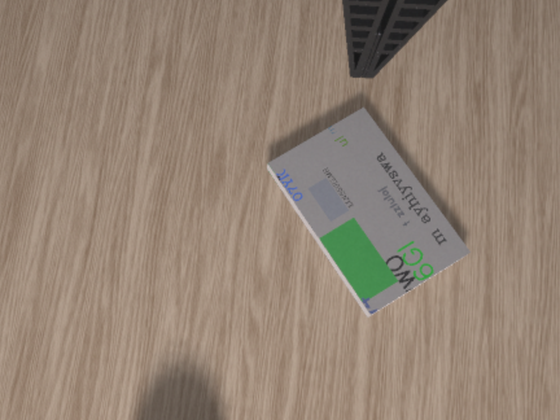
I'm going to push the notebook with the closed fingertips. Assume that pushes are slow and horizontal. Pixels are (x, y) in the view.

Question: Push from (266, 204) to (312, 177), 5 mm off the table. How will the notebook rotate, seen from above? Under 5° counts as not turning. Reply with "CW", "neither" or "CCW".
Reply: CW
